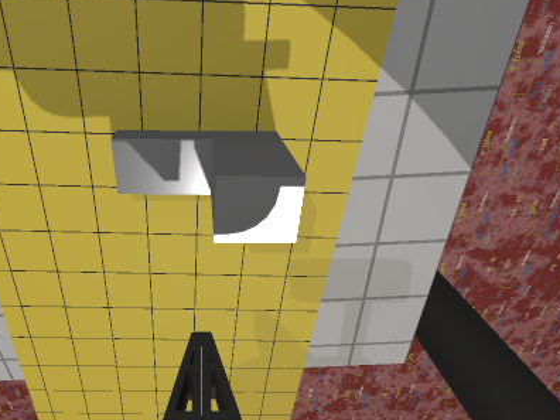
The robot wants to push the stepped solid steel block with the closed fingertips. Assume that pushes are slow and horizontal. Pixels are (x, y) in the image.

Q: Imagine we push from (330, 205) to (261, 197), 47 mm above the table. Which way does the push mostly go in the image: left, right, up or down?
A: left

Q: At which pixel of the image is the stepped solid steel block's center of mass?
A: (225, 175)

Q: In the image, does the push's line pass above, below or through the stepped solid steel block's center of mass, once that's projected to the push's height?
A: Through it

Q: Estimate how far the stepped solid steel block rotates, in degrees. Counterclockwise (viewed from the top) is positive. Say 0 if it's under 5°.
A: 0
